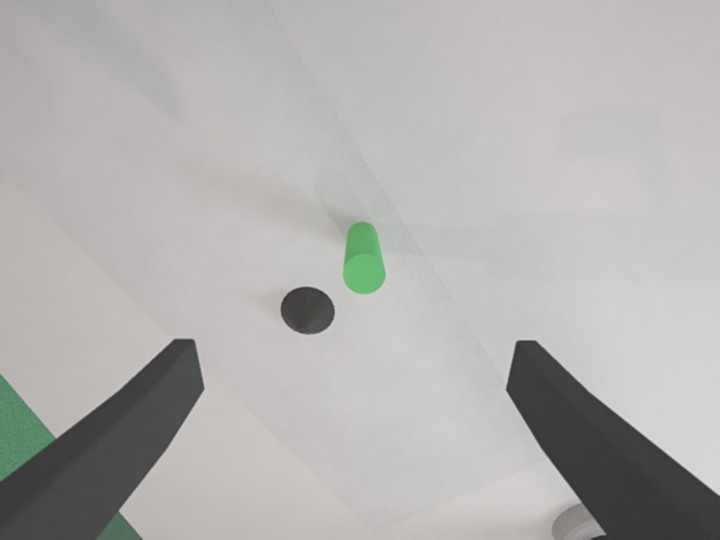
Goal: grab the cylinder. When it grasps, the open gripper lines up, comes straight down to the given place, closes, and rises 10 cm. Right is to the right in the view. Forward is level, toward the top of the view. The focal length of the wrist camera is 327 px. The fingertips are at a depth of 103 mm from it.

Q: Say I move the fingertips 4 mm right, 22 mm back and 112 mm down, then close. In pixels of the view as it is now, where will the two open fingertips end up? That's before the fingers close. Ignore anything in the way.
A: [288, 284] and [437, 285]

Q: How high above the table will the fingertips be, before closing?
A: 54 mm

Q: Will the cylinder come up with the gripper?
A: No.

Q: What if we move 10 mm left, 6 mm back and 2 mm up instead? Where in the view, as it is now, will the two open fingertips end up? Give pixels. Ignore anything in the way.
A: [169, 385] and [480, 386]

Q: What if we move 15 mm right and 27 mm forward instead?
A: [236, 286] and [578, 289]

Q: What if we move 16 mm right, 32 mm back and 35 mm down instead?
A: [283, 375] and [500, 376]

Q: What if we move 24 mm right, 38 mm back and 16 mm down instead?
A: [294, 419] and [537, 419]

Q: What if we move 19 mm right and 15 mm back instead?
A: [266, 401] and [560, 402]

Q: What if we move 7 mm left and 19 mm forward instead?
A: [164, 311] and [497, 313]

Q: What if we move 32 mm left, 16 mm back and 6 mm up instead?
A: [100, 419] and [410, 420]

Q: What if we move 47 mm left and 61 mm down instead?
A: [158, 286] and [359, 287]
